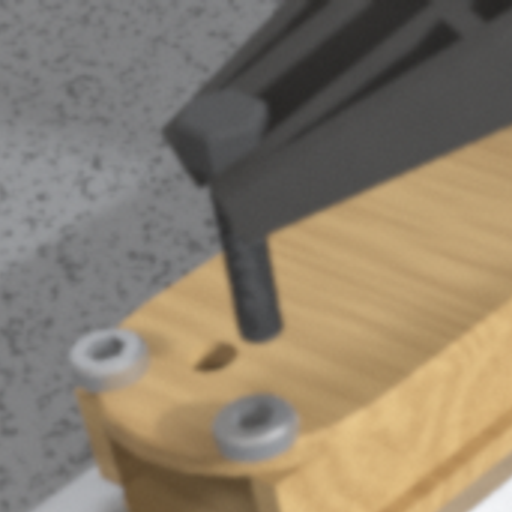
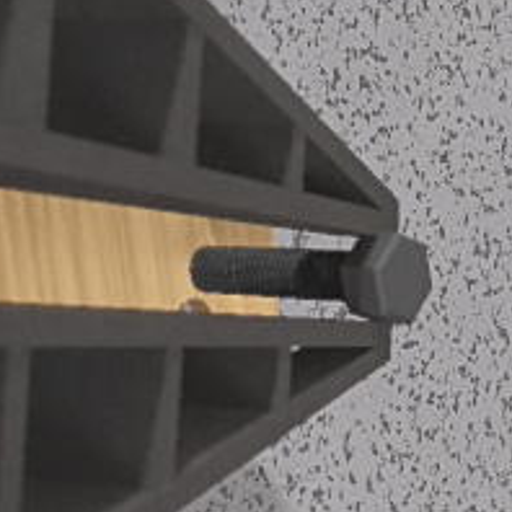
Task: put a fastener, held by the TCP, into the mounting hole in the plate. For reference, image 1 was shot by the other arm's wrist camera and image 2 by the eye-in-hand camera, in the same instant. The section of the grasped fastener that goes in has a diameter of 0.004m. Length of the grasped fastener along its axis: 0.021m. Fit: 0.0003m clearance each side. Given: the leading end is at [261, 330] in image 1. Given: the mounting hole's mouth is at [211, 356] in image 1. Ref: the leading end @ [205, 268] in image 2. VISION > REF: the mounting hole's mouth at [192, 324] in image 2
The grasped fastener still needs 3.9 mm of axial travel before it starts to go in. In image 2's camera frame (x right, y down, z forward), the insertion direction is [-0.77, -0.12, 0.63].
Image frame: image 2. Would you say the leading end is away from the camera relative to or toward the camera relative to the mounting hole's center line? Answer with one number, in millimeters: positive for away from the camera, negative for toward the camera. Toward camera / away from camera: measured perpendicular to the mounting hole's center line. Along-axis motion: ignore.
-4
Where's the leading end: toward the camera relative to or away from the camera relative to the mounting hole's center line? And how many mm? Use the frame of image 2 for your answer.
4 mm toward
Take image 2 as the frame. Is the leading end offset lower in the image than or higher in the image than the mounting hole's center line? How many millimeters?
5 mm higher
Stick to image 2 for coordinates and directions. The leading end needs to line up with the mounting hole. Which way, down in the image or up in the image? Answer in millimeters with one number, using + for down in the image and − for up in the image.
5
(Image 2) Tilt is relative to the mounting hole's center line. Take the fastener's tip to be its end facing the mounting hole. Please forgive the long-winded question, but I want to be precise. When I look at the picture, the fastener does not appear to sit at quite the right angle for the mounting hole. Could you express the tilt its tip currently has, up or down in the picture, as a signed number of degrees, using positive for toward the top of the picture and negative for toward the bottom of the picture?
-4°
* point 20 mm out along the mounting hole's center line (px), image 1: [160, 145]
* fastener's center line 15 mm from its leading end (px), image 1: [231, 175]
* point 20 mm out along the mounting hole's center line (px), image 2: [377, 359]
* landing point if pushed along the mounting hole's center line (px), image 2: [171, 263]
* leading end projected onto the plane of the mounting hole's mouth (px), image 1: [269, 369]
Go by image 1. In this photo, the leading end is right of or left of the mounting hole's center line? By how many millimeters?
5 mm right
